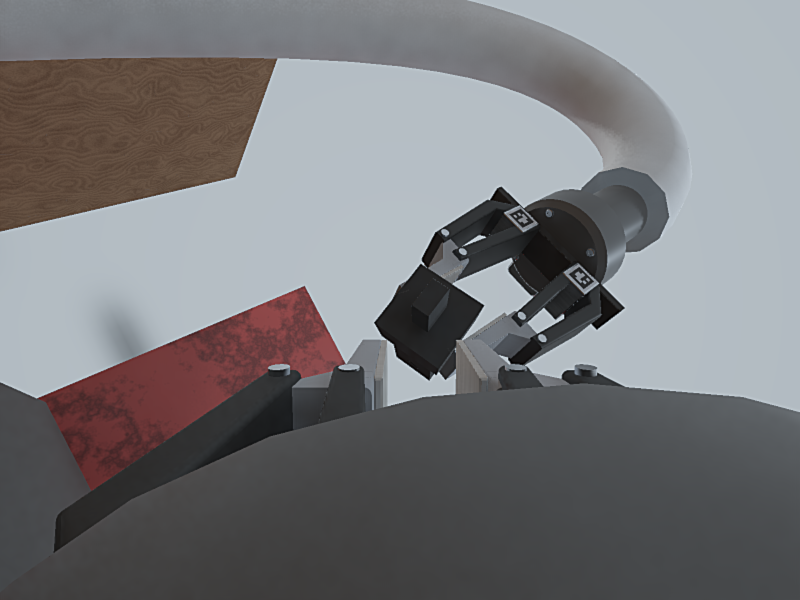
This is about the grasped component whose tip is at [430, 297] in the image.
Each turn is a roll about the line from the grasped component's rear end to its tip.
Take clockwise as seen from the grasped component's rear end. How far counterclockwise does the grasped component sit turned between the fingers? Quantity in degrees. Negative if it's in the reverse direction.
-16
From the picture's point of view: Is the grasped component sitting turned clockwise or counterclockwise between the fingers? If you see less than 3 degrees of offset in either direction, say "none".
Counterclockwise
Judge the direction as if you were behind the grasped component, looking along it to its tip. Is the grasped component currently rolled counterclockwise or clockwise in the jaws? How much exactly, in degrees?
Clockwise, 16 degrees
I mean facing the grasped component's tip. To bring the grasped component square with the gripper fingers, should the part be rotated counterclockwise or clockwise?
Clockwise
